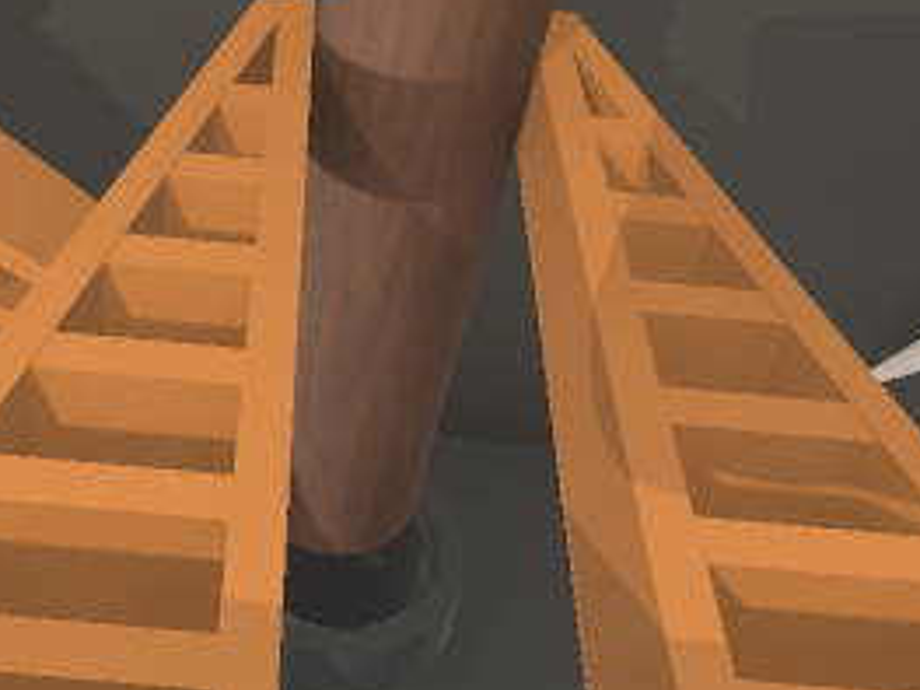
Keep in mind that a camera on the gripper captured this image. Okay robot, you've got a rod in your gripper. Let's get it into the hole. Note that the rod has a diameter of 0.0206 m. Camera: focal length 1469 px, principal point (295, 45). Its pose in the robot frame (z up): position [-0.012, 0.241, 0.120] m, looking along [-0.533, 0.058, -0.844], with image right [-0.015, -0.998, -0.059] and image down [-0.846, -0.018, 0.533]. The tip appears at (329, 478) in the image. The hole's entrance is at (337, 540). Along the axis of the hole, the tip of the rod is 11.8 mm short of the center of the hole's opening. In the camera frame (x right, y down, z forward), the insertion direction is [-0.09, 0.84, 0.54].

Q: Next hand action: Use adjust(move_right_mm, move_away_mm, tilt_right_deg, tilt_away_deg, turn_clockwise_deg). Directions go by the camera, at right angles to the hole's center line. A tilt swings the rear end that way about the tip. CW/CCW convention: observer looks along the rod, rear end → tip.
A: adjust(2.1, 1.1, -2, 2, 0)

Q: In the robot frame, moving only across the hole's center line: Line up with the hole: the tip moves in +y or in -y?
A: -y

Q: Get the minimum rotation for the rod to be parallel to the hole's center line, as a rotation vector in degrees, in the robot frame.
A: [0, 2, 2]

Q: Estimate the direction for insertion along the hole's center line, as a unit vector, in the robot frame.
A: [-0.99, 0.11, 0.00]

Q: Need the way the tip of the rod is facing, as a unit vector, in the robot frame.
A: [-0.99, 0.15, -0.04]

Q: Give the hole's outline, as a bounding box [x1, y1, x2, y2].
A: [245, 468, 428, 620]

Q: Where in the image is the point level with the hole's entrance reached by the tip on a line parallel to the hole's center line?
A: (319, 545)
